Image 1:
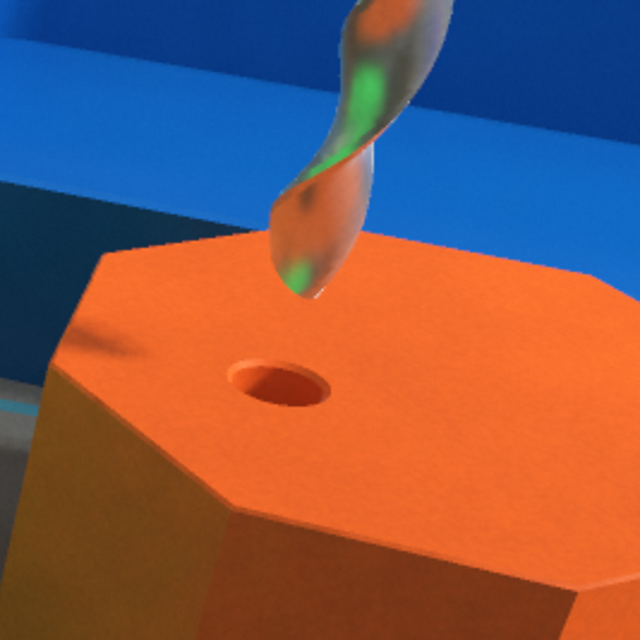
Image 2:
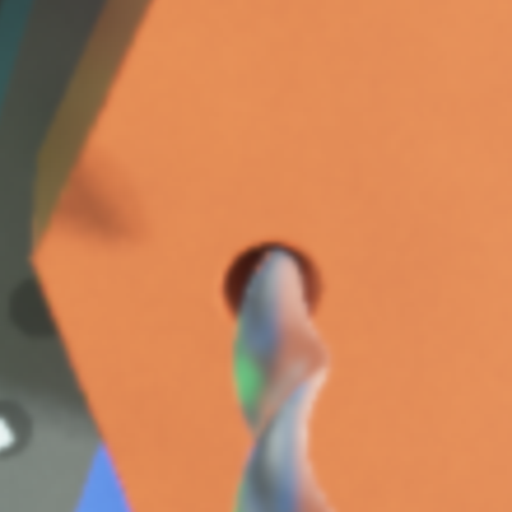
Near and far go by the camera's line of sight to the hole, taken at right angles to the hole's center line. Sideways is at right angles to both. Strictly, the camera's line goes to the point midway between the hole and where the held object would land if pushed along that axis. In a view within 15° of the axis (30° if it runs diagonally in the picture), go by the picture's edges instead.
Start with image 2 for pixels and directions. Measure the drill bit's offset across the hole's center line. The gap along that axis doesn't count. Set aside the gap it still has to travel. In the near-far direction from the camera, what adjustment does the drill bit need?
Move it farther from the camera.

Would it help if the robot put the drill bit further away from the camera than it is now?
Yes

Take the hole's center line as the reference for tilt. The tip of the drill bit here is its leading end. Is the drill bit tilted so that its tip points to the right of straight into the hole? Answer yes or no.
yes

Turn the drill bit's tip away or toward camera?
away

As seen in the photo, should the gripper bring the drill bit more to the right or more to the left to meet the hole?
It should bring it more to the left.
